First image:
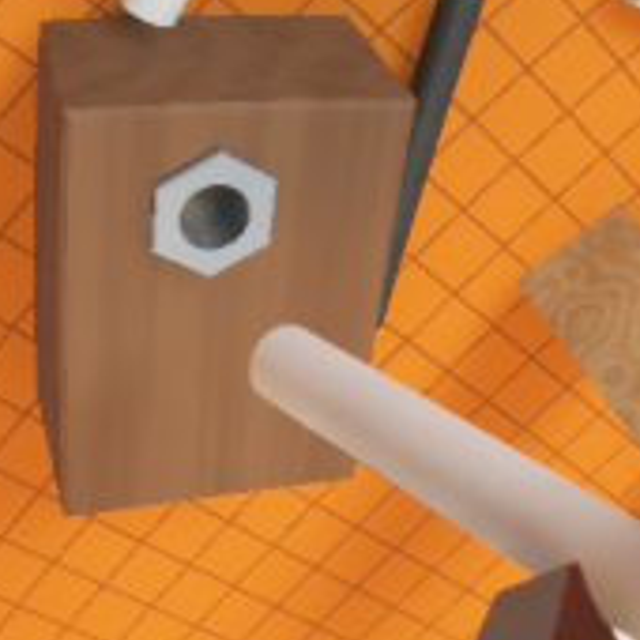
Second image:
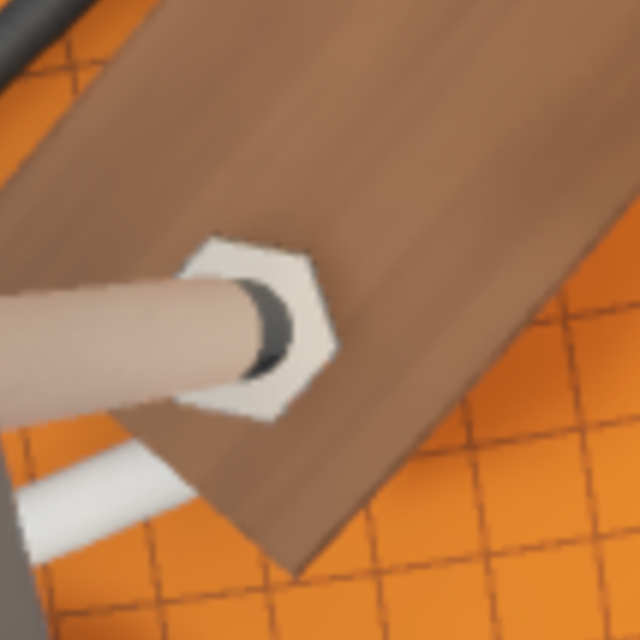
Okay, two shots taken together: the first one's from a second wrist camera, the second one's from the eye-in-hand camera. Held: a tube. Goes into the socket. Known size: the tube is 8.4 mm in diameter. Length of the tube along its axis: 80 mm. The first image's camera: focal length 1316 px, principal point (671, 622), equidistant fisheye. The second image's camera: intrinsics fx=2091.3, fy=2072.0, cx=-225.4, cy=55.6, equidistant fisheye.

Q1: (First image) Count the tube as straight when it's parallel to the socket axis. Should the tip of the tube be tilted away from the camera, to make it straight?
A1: No

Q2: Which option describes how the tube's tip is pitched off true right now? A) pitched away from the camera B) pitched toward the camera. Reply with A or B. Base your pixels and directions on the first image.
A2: A

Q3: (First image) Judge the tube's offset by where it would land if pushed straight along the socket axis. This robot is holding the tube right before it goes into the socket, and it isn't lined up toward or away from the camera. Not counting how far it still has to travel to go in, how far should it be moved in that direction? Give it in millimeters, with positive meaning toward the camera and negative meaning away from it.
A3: +2.6 mm
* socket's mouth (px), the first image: (214, 217)
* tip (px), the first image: (283, 362)
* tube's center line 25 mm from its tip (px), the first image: (421, 447)
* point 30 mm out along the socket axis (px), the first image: (274, 349)
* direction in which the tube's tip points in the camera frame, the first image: [-0.72, -0.45, 0.53]
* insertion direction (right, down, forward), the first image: [-0.47, -0.69, 0.56]
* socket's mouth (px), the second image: (241, 330)
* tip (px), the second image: (209, 331)
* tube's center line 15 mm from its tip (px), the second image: (111, 346)
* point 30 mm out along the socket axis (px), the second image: (201, 366)
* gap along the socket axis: 29.3 mm
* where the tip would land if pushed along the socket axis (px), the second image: (247, 301)
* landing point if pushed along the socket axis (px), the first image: (223, 233)

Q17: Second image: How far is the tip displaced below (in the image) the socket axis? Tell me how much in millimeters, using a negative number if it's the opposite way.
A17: -2.6
